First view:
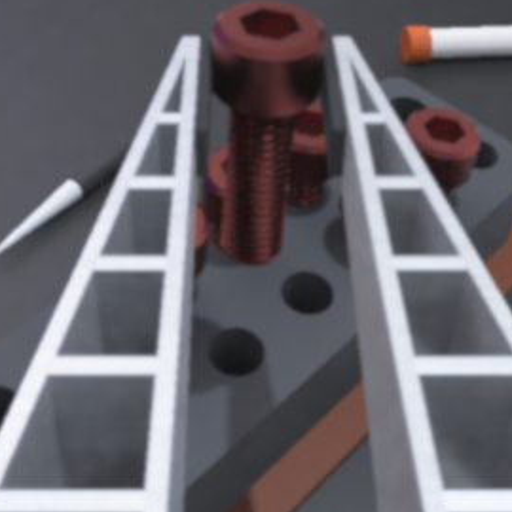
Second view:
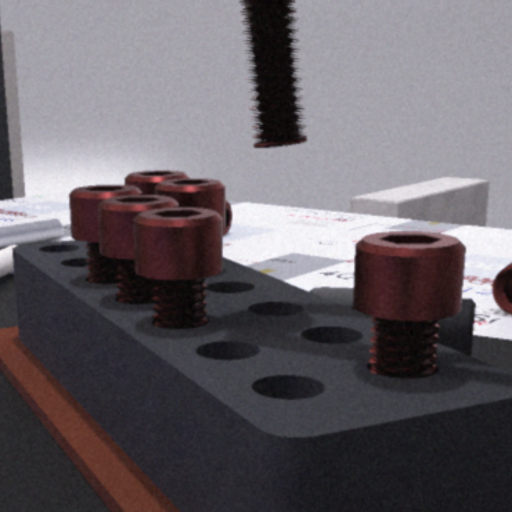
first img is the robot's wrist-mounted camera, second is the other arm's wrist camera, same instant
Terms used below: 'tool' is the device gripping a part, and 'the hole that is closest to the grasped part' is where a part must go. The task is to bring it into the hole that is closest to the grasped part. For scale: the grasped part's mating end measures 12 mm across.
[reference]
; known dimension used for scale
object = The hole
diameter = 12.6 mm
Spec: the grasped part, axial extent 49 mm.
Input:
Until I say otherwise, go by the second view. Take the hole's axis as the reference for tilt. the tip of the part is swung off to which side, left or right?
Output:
right
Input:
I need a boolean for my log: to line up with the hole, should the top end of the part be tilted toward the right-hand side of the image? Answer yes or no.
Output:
yes
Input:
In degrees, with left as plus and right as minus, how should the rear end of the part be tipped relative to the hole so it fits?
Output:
-6°
